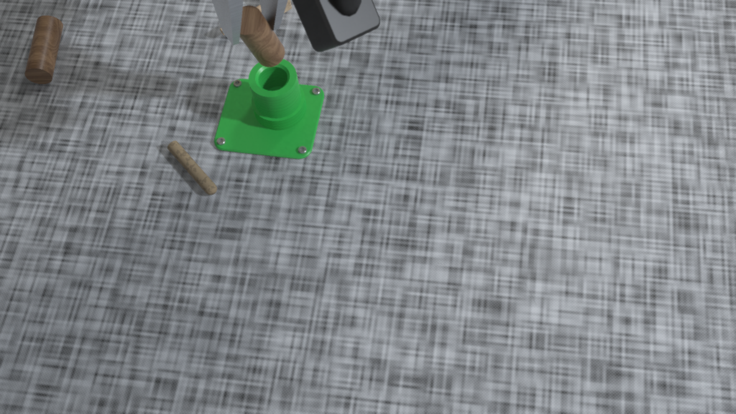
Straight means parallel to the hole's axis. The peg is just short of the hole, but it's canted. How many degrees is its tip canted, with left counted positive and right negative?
-11°

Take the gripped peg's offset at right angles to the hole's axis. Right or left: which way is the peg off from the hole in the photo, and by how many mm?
Right, 2.3 mm

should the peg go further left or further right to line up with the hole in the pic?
further left

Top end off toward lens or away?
toward

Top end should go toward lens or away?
away

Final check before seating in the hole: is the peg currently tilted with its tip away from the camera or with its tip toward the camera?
It is tilted with its tip 12° away from the camera.
